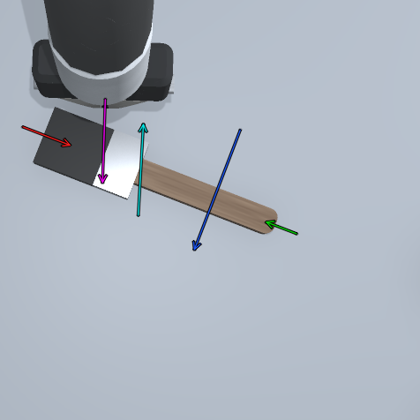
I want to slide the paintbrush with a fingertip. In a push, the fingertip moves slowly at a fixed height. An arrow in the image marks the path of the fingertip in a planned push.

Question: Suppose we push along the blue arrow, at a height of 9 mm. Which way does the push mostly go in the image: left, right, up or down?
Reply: down

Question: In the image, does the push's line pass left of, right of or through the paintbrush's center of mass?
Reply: Right of it

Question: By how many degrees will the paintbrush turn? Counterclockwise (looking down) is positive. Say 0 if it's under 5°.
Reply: -32
